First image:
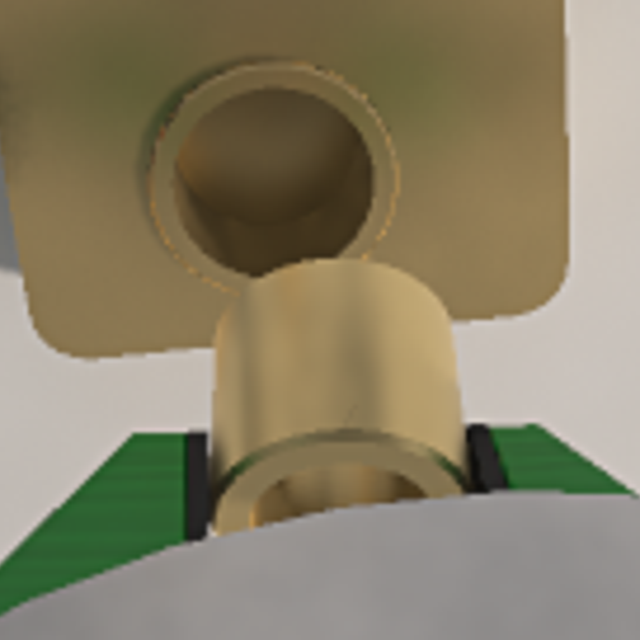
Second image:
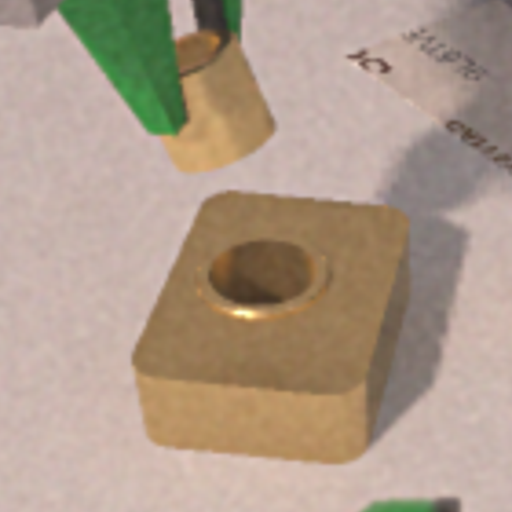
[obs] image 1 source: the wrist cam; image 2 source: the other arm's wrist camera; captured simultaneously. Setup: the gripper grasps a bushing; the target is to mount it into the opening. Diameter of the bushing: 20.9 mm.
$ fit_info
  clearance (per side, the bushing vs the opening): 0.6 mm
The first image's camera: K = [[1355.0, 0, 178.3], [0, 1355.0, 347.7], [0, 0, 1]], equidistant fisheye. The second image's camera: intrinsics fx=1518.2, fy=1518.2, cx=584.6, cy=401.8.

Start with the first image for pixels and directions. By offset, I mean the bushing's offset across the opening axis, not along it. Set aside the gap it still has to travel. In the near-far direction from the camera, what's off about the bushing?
It's too far from the camera.
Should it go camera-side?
Yes.
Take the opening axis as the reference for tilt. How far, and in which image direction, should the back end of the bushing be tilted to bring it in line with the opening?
6.2° to the right
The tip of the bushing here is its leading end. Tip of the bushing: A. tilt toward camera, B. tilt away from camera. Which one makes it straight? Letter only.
B
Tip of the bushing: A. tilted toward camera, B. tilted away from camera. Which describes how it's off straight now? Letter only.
A
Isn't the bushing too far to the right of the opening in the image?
Yes
